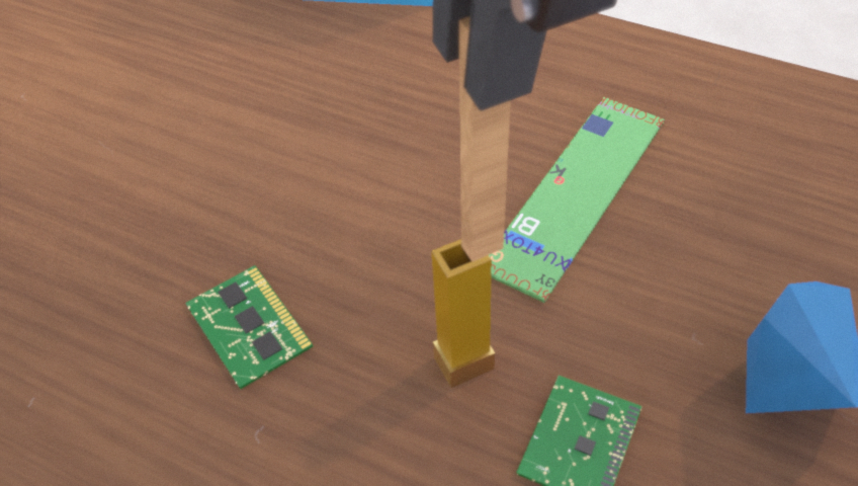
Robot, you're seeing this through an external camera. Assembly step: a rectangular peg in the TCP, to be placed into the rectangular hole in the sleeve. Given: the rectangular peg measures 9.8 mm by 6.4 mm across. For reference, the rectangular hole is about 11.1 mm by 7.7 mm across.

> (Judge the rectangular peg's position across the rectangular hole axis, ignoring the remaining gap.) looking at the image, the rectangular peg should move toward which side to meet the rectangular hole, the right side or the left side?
the left side
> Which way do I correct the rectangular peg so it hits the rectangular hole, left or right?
left
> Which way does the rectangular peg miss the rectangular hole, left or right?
right
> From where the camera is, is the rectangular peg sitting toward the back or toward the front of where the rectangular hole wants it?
front
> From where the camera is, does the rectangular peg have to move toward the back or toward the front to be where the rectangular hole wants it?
back
